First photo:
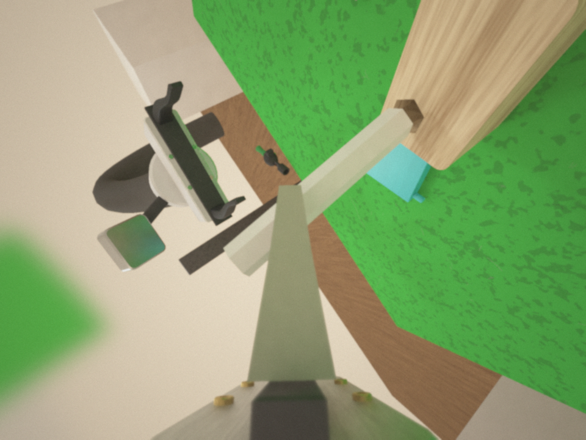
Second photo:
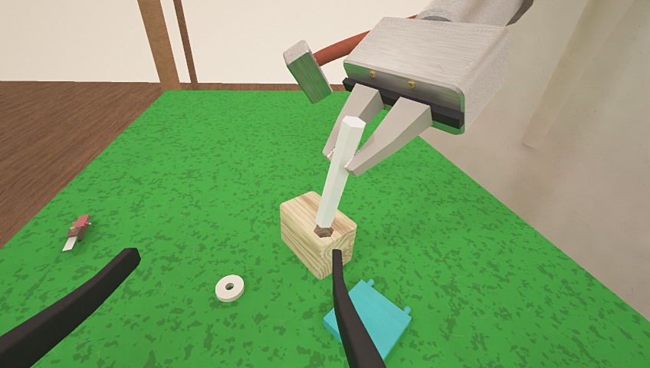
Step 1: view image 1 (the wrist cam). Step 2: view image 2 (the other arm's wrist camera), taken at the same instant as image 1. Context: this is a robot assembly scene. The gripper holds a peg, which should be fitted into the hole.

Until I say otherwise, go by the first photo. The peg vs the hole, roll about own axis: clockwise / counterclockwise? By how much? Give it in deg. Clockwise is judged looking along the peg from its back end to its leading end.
0.0°
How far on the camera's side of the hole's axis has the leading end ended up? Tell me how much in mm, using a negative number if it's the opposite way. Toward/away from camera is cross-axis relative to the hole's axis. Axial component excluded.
2.5
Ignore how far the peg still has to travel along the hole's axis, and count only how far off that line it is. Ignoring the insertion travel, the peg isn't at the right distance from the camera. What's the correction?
Move it farther from the camera.
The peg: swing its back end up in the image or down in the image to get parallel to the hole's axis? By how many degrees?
6.9° up
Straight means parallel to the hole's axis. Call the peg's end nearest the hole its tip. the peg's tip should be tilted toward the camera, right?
no
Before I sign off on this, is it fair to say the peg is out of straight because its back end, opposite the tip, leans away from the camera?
Yes
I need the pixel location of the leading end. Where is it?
(398, 122)
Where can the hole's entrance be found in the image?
(406, 116)
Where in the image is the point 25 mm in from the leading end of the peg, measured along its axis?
(361, 154)
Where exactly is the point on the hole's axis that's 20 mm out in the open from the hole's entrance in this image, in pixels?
(378, 134)
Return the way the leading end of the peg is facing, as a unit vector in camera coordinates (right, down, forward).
[0.75, -0.65, 0.14]
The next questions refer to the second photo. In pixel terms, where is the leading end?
(323, 221)
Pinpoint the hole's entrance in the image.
(323, 230)
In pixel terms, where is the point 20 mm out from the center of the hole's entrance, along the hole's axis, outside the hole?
(324, 213)
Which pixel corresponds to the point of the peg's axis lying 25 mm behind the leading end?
(329, 201)
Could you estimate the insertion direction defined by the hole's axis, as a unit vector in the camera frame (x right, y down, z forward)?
[-0.06, 0.83, 0.55]
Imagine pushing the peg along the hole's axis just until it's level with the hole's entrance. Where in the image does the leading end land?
(323, 228)
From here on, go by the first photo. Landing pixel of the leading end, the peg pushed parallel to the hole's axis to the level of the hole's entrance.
(410, 114)
